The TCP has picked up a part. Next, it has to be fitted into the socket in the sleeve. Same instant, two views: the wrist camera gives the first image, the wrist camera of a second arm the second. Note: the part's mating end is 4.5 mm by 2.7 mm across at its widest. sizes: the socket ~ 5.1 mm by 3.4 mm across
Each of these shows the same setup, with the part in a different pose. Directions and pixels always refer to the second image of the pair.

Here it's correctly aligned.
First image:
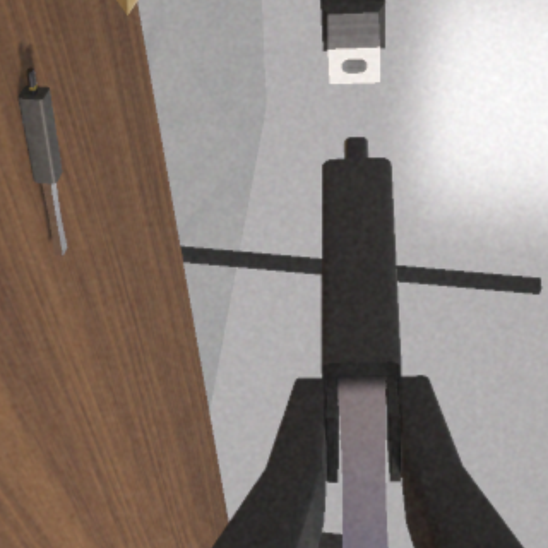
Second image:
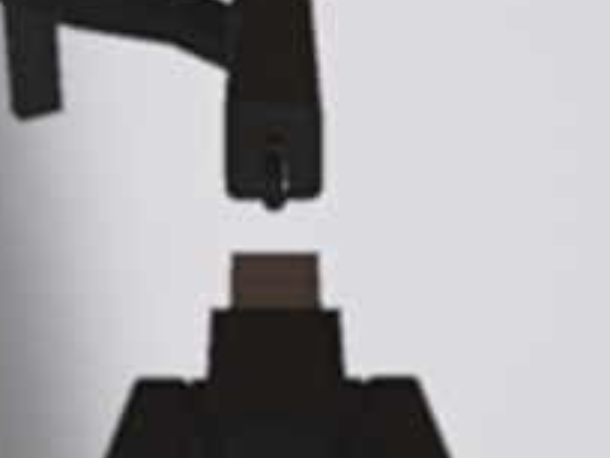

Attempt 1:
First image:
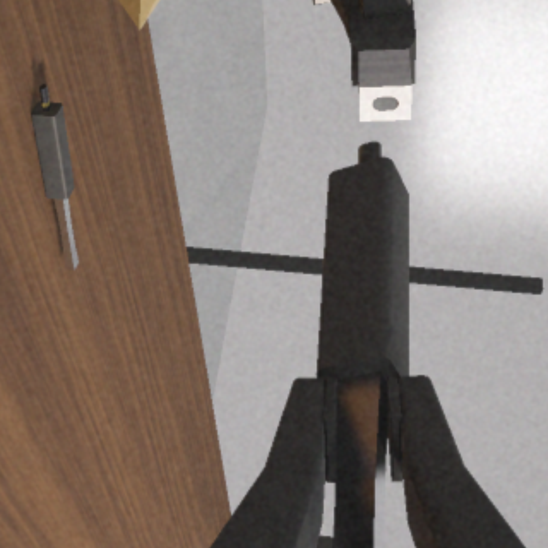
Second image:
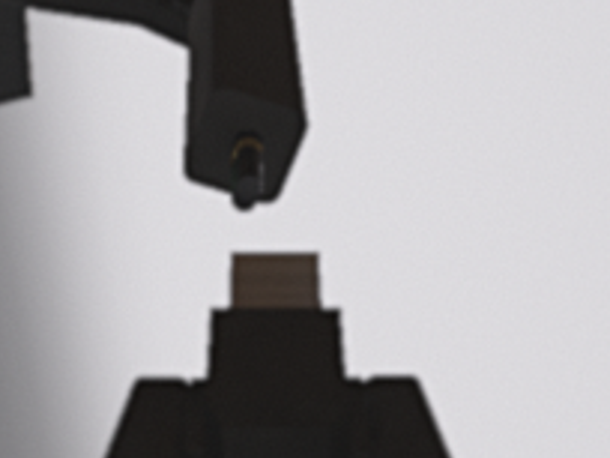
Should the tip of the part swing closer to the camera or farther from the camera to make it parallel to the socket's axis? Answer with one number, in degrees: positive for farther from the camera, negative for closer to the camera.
-2

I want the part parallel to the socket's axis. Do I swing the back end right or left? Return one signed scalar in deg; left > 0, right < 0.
-2

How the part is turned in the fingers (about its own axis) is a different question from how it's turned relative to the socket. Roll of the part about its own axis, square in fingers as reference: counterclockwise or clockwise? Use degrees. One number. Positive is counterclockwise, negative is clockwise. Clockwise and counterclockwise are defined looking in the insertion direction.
+21

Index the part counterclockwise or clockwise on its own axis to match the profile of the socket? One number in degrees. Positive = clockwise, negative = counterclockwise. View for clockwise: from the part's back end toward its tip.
+21

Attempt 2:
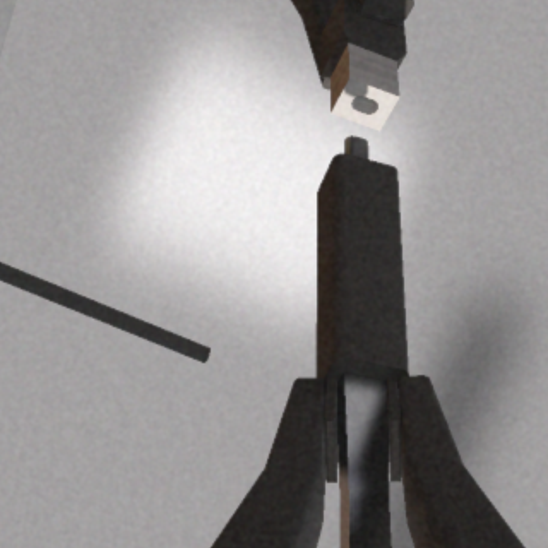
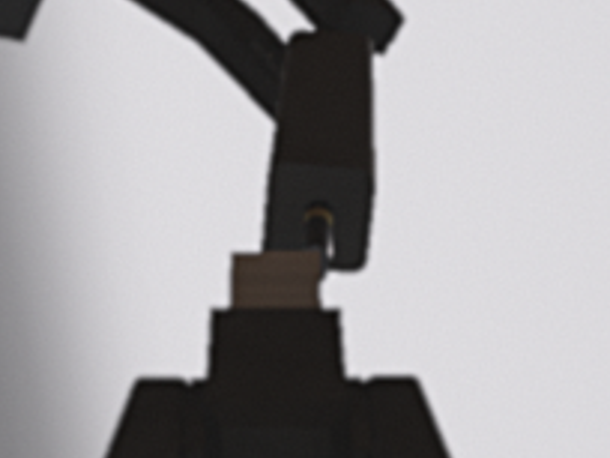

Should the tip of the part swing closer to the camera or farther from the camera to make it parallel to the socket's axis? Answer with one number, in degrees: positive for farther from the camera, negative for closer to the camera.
+1

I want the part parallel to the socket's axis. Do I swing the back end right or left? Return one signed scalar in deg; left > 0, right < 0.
+3

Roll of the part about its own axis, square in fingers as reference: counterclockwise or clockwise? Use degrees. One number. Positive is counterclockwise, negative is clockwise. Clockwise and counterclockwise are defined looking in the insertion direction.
-21

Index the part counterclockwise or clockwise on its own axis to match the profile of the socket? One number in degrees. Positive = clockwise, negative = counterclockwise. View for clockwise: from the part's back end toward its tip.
+5
